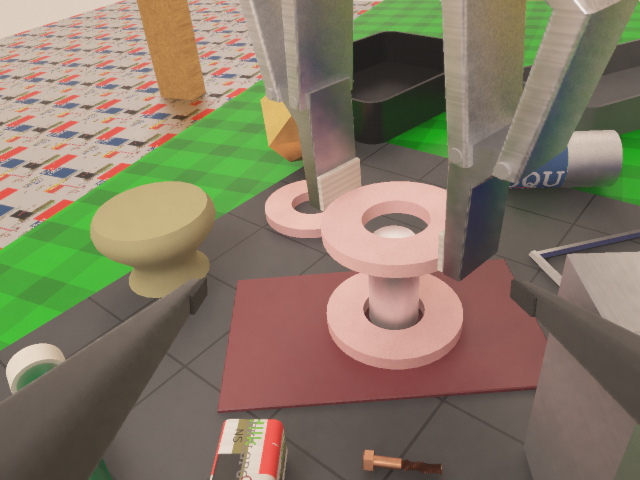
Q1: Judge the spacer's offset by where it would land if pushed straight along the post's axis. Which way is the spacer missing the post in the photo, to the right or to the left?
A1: It's missing it to the right.
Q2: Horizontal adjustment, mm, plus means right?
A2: -1 mm
